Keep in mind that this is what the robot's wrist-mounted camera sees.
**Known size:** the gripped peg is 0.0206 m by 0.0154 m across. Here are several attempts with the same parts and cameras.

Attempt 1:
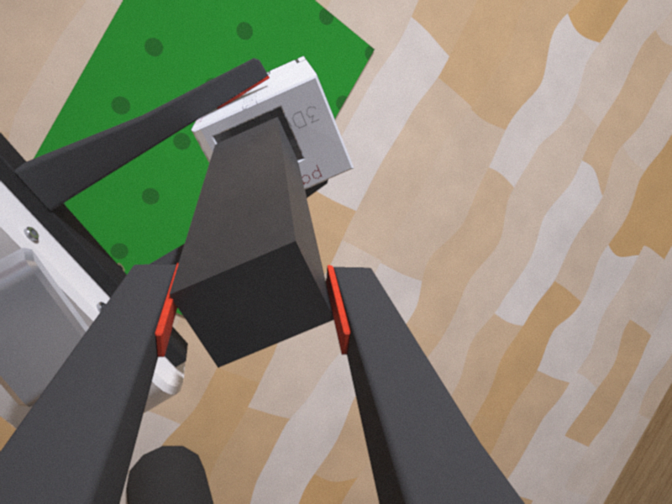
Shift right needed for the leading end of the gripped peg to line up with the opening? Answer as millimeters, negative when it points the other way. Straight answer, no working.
0.5
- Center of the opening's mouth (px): [259, 147]

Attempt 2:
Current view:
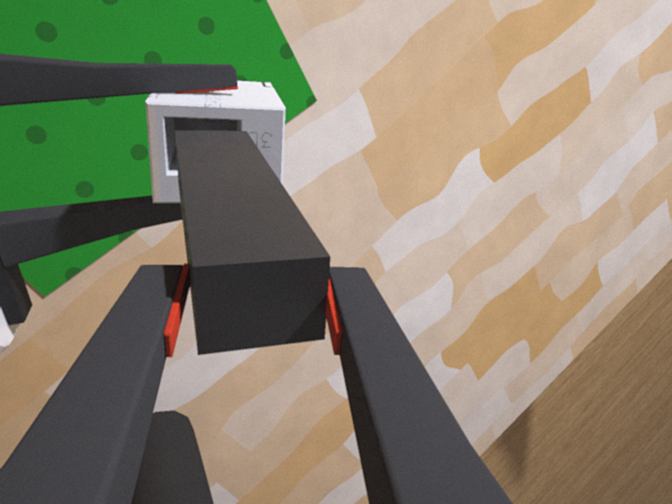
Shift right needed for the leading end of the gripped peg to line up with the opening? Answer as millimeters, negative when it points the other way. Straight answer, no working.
-2.8
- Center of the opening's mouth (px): [203, 147]

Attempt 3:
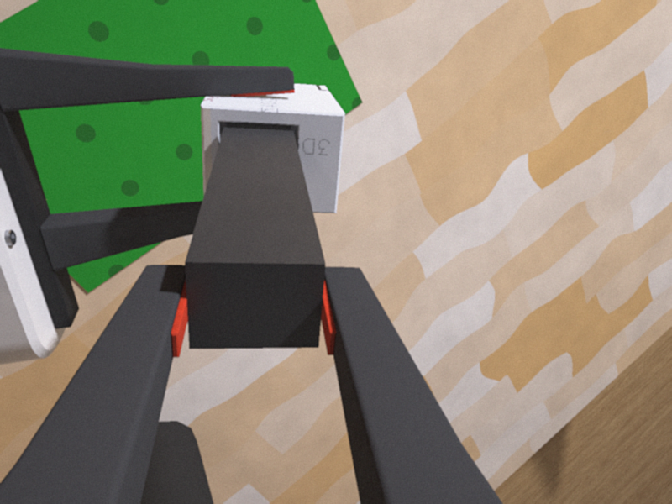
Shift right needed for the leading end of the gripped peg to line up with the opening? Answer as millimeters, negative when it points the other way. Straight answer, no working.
0.0
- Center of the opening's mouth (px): [258, 153]

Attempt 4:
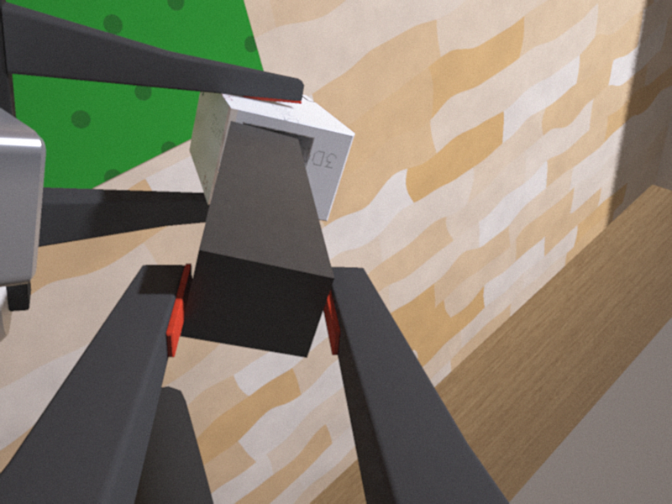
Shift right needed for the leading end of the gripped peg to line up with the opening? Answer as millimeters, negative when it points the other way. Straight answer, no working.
5.4
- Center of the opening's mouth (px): [272, 158]

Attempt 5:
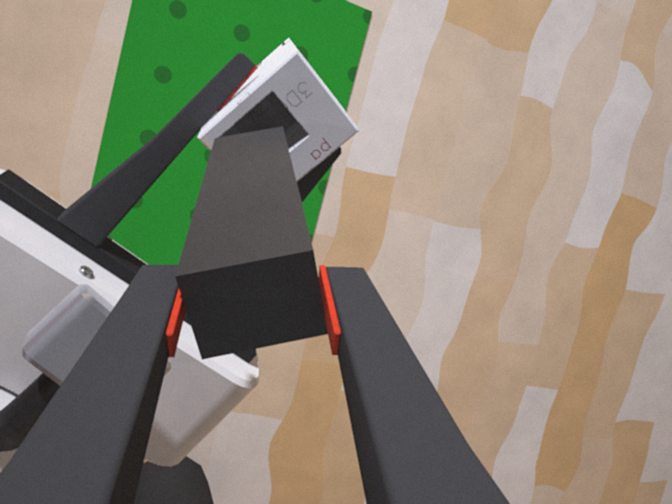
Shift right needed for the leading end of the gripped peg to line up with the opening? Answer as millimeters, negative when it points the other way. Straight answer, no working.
3.2
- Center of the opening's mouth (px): [264, 136]

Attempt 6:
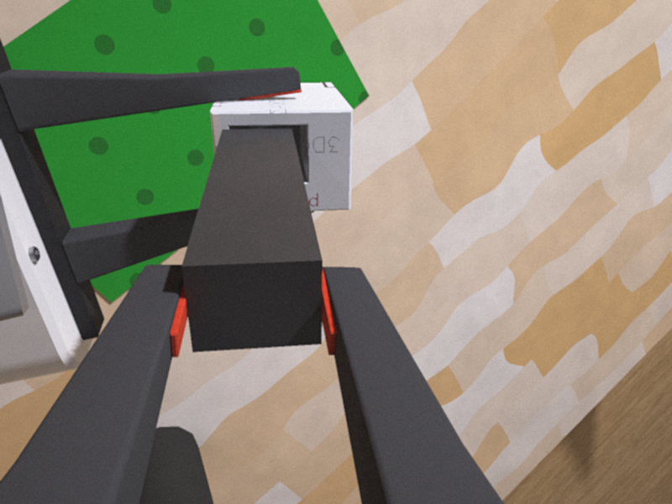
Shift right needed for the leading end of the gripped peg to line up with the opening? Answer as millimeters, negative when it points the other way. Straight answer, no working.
3.4
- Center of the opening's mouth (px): [269, 155]

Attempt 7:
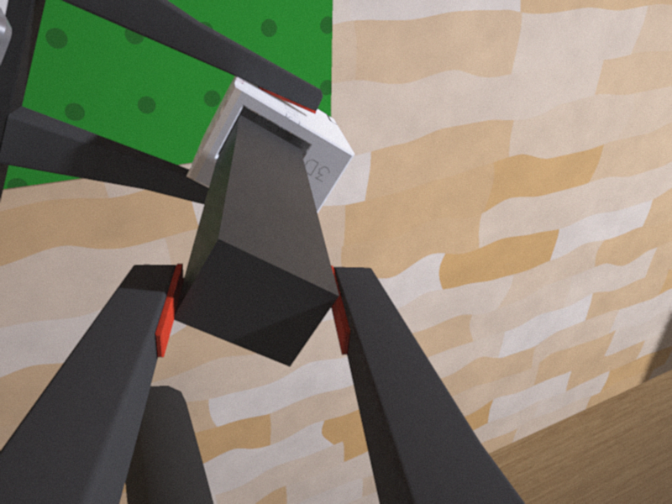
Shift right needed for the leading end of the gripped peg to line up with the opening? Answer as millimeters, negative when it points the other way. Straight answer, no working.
1.4
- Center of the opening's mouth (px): [263, 151]

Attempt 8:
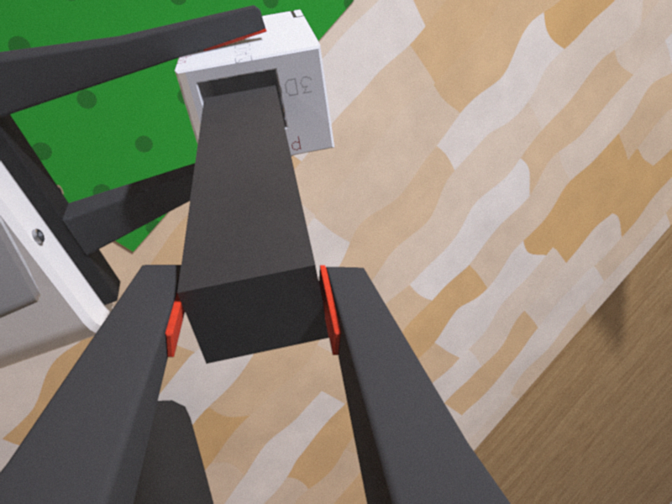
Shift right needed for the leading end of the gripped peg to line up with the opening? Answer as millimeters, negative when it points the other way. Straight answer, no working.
-0.5
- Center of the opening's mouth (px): [243, 106]
